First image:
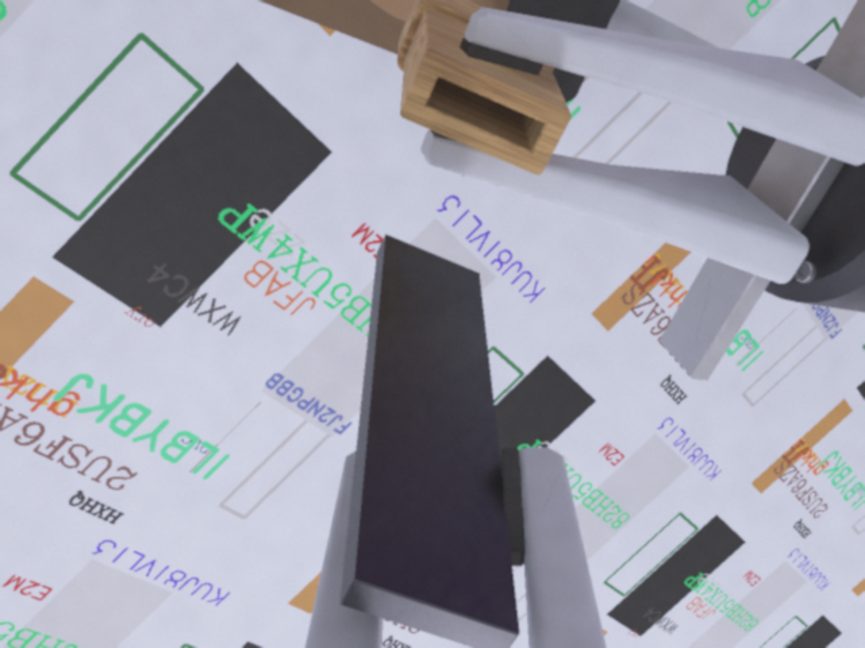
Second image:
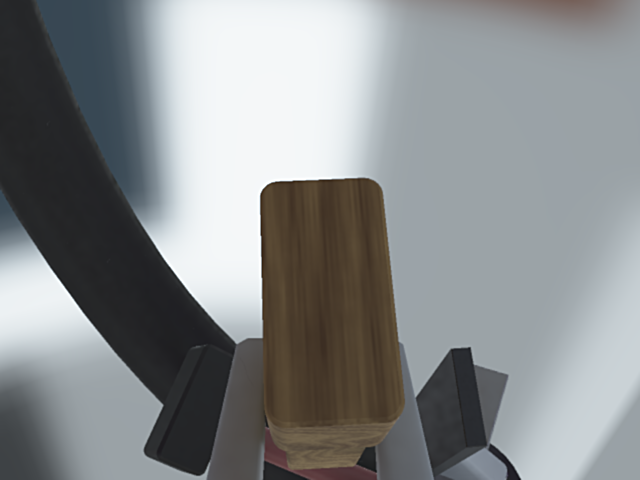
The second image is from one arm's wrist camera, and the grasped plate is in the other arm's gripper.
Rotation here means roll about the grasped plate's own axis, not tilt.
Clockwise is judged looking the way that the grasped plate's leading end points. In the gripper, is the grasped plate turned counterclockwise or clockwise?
Clockwise

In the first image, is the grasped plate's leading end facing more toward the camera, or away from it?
Away
